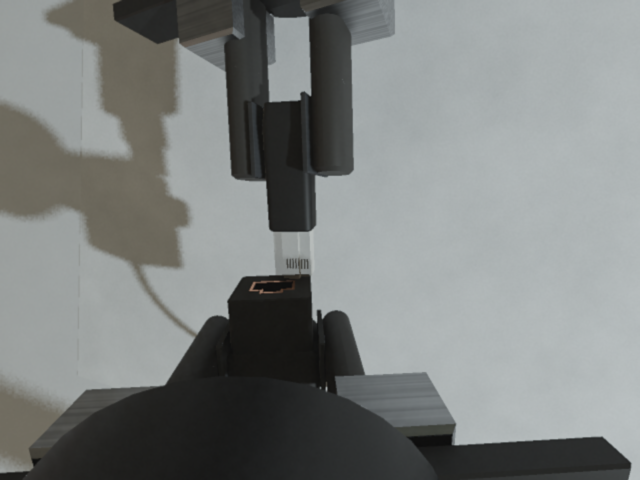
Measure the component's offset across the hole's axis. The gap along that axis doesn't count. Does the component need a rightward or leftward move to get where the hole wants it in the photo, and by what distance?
Leftward, 7 mm
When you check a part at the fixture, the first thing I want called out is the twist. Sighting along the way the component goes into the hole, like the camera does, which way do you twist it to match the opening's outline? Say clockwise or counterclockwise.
counterclockwise
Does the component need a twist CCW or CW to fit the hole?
It needs an 11.2° twist CCW.
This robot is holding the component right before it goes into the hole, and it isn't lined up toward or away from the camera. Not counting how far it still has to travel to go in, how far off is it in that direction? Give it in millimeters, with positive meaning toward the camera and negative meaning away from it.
-7 mm
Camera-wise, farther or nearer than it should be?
Farther
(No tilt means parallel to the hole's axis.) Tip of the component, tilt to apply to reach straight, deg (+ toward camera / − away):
2.1°
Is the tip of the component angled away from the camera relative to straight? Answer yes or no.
yes
